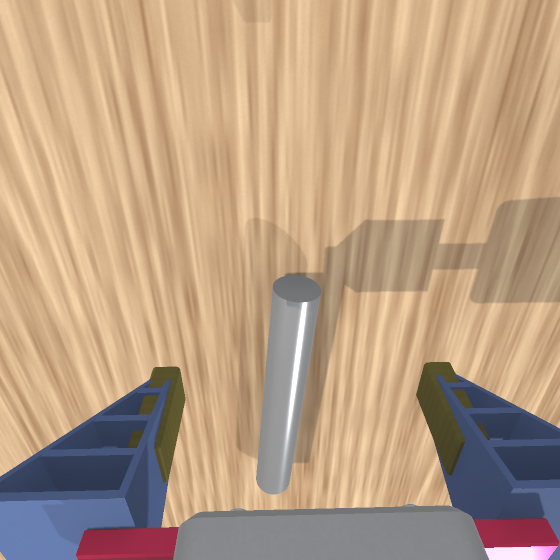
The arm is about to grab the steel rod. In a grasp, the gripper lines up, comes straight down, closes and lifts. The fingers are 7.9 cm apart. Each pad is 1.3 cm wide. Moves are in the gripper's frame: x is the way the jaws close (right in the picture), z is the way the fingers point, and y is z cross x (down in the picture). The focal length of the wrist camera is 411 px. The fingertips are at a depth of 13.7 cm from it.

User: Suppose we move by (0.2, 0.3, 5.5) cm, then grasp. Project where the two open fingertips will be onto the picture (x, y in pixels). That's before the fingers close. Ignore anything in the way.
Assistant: (209, 296) and (384, 294)

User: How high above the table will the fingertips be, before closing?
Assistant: 1.7 cm

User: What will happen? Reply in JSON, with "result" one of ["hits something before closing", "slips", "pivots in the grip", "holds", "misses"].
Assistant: {"result": "slips"}

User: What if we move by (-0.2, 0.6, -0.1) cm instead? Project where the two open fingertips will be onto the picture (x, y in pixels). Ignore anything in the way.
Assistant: (178, 399) and (410, 395)

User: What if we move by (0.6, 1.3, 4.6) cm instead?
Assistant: (218, 326) and (395, 324)
